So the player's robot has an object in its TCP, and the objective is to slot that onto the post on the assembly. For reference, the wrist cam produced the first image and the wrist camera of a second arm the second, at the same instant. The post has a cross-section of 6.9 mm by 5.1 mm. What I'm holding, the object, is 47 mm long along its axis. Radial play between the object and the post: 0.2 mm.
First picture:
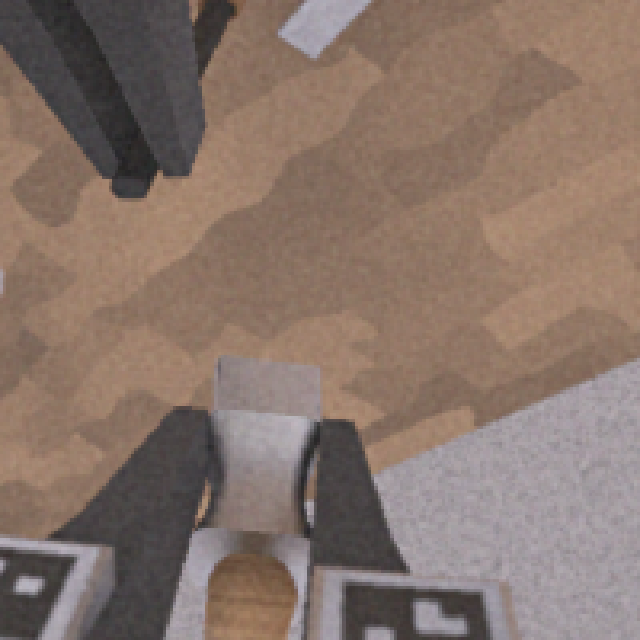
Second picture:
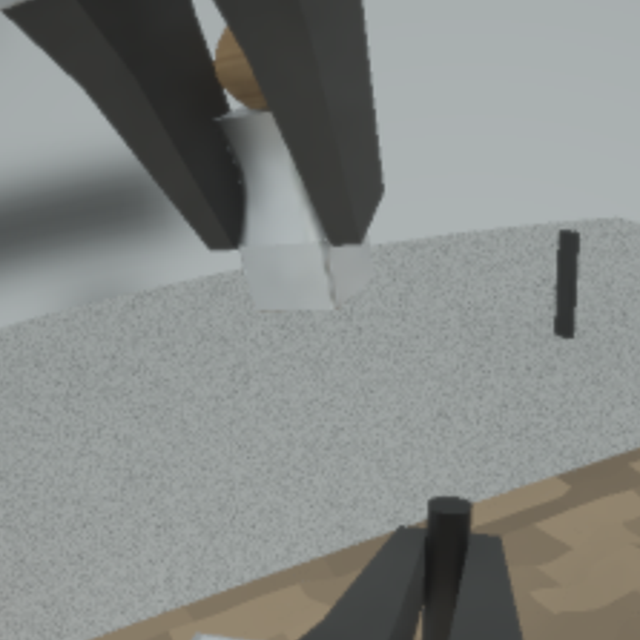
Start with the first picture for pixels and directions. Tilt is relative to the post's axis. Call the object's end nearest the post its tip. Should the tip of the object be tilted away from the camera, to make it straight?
No
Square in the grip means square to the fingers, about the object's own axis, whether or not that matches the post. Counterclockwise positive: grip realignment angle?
+5°
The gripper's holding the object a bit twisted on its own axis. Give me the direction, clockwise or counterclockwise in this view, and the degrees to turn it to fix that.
Counterclockwise, 5°
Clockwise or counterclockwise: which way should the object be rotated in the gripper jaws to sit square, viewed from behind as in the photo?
Counterclockwise
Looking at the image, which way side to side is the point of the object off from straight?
Left
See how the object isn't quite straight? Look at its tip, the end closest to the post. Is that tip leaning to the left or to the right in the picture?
Left
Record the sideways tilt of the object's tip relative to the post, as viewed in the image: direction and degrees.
Left, 6°
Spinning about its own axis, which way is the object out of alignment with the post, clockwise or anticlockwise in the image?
It's out clockwise.
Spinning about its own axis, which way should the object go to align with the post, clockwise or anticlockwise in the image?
It should go anticlockwise.
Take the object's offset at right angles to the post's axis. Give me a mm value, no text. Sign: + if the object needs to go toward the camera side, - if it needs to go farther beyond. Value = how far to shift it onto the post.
6.0
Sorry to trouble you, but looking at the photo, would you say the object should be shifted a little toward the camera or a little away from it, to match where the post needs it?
toward
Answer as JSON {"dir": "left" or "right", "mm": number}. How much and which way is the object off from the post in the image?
{"dir": "right", "mm": 31.9}
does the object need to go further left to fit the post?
yes
